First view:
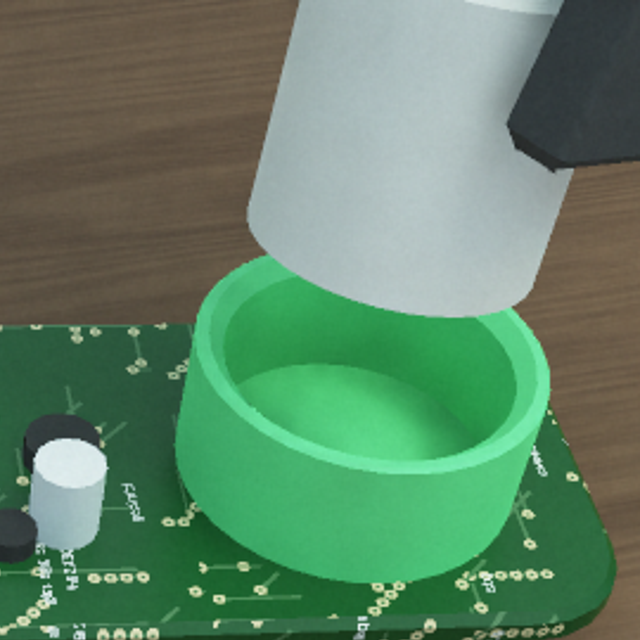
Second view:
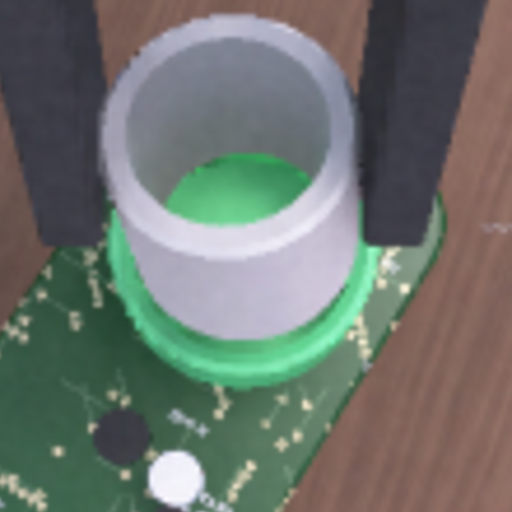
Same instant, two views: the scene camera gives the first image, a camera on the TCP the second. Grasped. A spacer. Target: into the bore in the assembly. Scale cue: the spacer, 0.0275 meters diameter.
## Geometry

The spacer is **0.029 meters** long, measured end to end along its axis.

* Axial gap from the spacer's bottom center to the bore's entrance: 13.7 mm
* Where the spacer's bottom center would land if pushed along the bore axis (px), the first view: [360, 356]
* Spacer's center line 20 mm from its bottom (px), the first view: [451, 39]
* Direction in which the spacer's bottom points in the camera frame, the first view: [-0.16, 0.78, 0.61]
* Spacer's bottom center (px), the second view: [245, 232]
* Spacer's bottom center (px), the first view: [390, 242]
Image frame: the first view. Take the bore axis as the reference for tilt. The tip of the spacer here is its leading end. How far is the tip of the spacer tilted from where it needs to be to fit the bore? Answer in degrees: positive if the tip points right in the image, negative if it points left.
-2°
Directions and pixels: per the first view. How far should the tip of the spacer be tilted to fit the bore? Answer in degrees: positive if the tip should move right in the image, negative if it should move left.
+2°
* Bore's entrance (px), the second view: [244, 241]
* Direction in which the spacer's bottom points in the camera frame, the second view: [0.07, 0.29, 0.95]
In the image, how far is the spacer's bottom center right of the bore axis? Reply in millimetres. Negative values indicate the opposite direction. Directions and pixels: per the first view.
-1.0
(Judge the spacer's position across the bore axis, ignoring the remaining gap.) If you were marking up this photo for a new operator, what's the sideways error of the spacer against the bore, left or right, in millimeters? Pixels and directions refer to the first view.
Left, 1.0 mm
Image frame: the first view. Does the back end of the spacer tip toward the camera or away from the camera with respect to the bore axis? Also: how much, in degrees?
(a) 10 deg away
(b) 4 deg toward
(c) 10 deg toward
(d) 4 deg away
a
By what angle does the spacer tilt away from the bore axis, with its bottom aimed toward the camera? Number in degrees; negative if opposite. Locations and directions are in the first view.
10
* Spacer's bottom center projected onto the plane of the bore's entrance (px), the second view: [244, 255]
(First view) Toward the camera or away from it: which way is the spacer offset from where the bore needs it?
Toward
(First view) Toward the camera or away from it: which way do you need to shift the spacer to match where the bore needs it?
Away
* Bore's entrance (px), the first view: [373, 349]
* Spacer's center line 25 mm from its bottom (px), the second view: [230, 145]
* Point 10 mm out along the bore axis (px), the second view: [244, 225]
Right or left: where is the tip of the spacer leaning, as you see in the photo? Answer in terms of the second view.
right
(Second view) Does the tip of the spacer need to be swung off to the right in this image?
No.
